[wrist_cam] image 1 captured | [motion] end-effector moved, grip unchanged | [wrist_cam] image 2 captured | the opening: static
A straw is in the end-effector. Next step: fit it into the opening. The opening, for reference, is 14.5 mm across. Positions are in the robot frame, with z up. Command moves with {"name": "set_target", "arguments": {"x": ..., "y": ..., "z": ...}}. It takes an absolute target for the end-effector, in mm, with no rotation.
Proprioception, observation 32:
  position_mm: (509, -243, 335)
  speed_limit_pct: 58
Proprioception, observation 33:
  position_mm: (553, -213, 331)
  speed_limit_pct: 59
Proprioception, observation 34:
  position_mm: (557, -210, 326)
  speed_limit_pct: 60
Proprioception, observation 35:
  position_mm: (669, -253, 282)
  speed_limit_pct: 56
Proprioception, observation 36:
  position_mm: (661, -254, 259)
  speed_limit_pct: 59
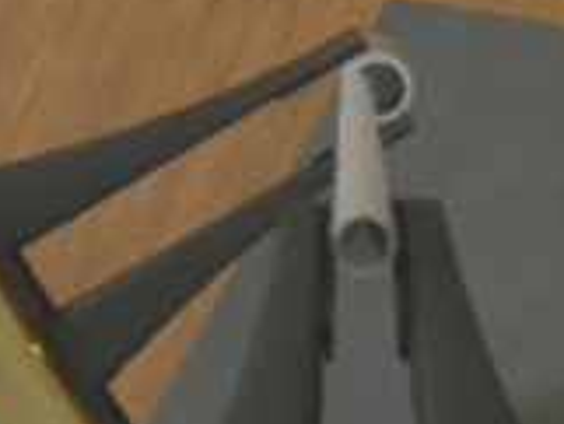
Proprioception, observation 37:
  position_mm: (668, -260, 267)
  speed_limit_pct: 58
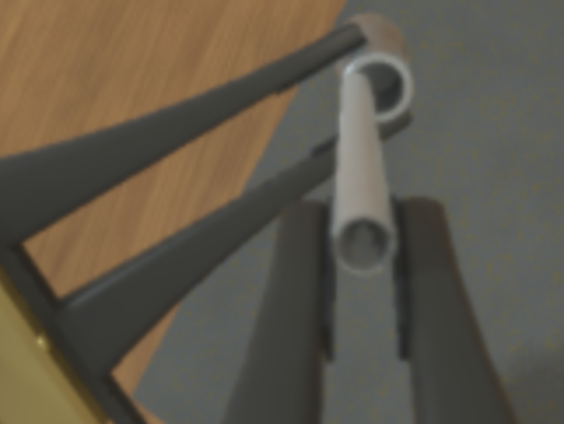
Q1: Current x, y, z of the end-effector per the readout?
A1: (668, -260, 267)

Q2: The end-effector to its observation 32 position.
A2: {"name": "set_target", "arguments": {"x": 509, "y": -243, "z": 335}}
